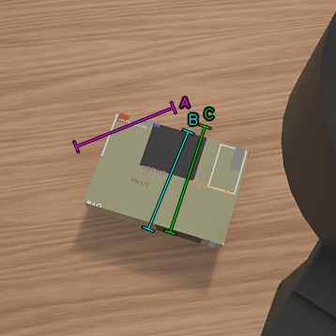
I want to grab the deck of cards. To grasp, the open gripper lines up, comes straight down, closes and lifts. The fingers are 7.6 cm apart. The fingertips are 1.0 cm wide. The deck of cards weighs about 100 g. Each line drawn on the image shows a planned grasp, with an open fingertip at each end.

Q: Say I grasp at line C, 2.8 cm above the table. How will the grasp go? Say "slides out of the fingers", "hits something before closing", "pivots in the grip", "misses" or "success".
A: misses
